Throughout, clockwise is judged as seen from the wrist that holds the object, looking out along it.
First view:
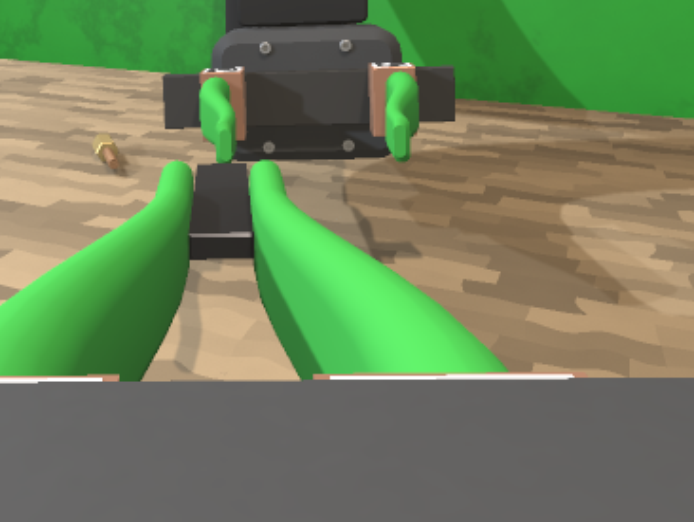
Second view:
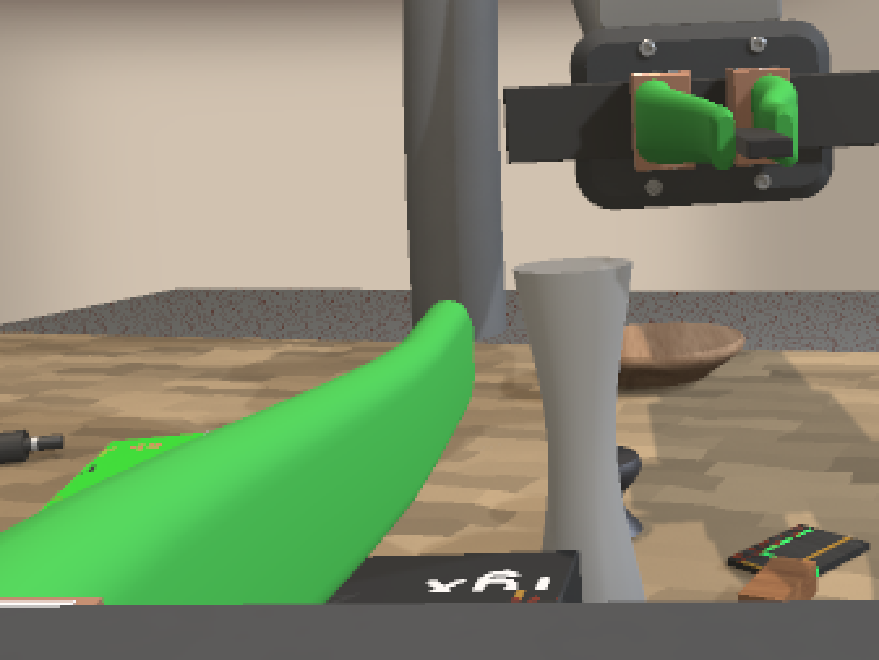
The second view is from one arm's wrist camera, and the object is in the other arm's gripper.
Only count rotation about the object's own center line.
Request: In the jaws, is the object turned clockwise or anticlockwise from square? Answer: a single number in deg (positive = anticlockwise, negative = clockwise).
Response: 0
